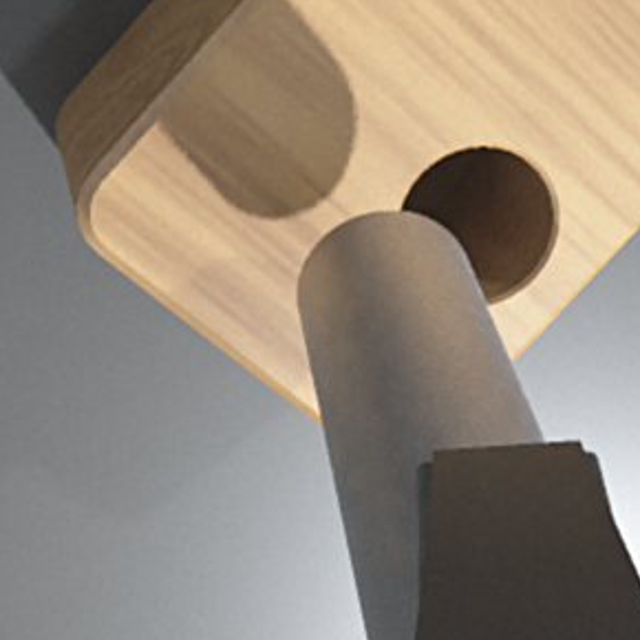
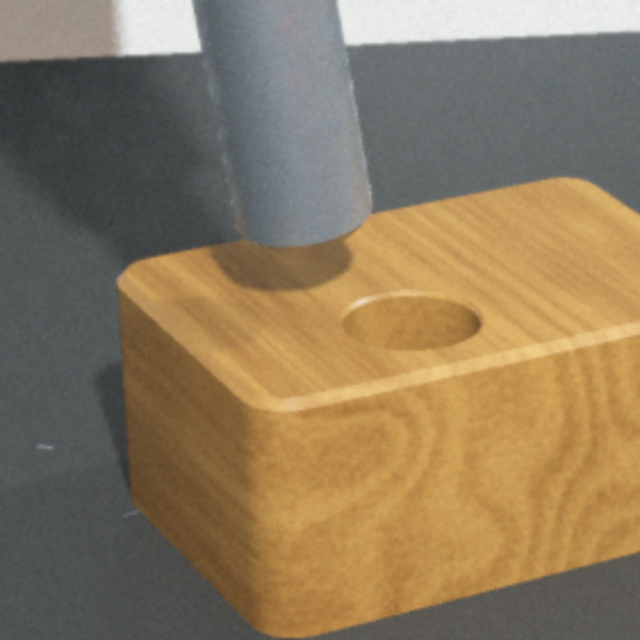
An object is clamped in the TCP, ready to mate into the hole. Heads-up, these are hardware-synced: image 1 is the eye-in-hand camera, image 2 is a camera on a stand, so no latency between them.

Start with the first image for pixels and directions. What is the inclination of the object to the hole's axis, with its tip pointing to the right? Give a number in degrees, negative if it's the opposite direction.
+6
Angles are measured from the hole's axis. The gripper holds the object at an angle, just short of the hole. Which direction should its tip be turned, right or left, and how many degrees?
Left, 6 degrees
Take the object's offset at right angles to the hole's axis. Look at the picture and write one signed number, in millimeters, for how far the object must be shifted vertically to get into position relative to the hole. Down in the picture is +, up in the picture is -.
-1.3 mm
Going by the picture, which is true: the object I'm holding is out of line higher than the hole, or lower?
lower
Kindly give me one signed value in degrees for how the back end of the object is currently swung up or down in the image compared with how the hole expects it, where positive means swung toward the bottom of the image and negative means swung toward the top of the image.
+6°
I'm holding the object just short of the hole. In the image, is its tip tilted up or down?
Up
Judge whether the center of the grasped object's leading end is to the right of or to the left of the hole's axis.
Left
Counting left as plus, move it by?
-15.9 mm
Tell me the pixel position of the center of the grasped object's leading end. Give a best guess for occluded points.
[382, 284]
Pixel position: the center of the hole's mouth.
[477, 227]
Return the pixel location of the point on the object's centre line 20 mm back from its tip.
[408, 366]
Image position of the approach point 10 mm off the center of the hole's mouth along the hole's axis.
[501, 252]
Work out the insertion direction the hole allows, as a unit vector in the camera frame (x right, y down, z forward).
[-0.25, -0.35, 0.90]
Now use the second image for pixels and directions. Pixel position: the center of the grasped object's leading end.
[306, 226]
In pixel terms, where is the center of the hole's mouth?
[411, 320]
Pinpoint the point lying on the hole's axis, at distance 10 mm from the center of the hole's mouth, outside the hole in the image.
[410, 259]
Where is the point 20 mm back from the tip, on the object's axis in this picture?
[284, 104]
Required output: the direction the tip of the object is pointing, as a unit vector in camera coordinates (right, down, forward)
[0.10, 0.82, 0.56]
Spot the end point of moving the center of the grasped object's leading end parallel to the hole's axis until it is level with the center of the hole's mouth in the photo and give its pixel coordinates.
[309, 310]
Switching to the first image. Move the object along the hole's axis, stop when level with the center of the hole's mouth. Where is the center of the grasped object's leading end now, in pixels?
[355, 247]
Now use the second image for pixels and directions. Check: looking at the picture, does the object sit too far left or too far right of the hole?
Too far left
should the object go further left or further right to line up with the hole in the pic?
further right
